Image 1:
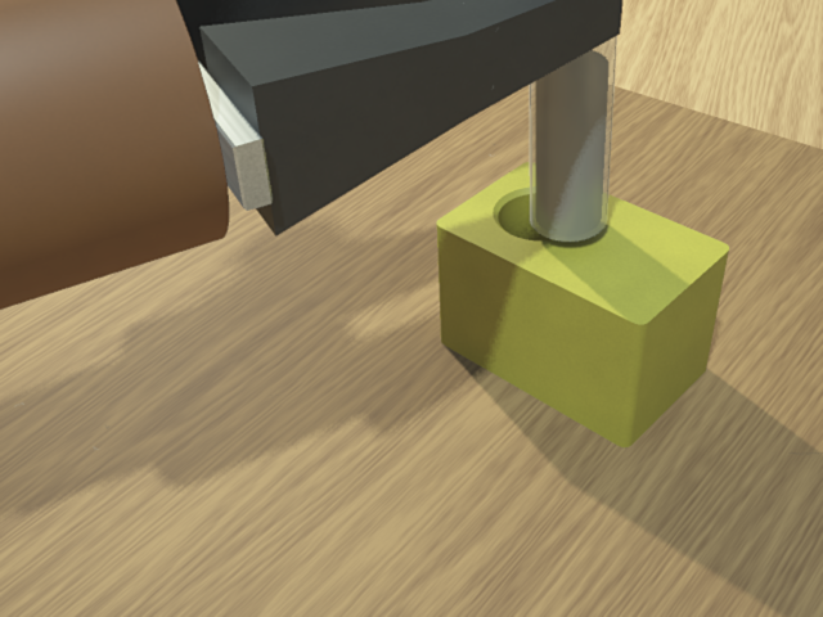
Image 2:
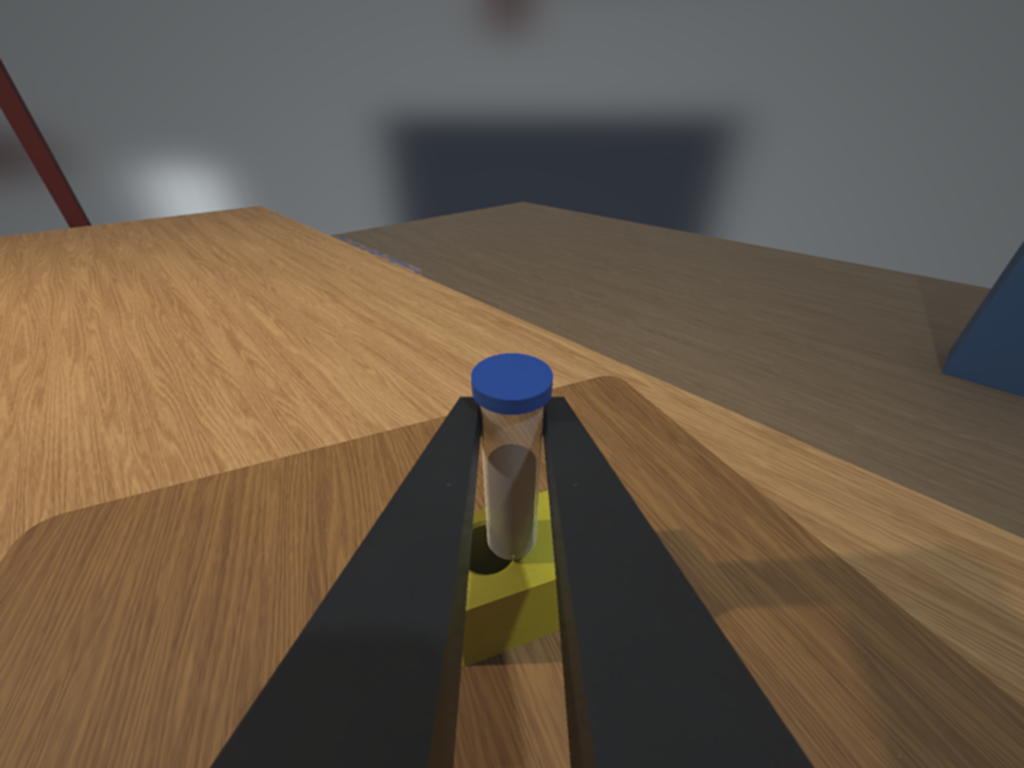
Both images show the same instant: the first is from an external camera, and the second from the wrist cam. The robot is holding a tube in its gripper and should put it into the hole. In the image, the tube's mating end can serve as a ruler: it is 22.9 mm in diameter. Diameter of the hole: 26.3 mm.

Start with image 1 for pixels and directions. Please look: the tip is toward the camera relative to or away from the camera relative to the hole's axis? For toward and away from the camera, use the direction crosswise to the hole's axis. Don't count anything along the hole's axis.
toward

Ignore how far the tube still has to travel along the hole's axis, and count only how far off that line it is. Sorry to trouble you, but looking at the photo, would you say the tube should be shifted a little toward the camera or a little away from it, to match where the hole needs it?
away
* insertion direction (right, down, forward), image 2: [0.00, 0.83, 0.55]
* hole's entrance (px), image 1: (540, 212)
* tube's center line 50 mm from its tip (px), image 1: (571, 69)
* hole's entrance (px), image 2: (487, 546)
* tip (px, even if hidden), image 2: (511, 538)
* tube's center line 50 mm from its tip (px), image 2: (511, 463)
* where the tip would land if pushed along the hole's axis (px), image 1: (567, 229)
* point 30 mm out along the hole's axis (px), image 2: (485, 503)
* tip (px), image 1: (568, 220)
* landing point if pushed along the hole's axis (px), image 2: (511, 542)

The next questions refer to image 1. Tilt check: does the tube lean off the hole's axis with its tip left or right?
right

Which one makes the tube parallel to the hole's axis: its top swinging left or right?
right

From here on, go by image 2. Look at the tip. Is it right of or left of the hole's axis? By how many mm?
right, 11.4 mm

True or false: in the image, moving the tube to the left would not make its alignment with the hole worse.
True
